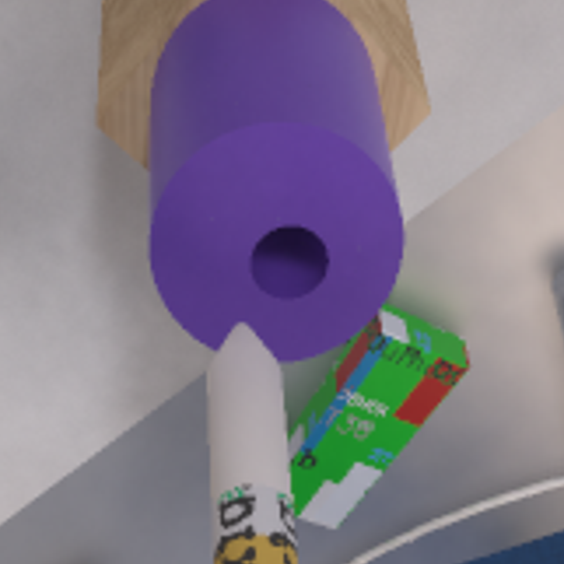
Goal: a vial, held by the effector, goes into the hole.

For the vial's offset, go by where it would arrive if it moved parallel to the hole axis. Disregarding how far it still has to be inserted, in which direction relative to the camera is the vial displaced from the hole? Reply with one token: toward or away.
away

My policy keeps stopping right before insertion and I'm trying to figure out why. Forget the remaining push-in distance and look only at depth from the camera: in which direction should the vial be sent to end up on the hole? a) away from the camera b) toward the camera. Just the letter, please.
b

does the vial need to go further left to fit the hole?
no

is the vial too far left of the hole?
yes

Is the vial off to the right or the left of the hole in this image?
The left
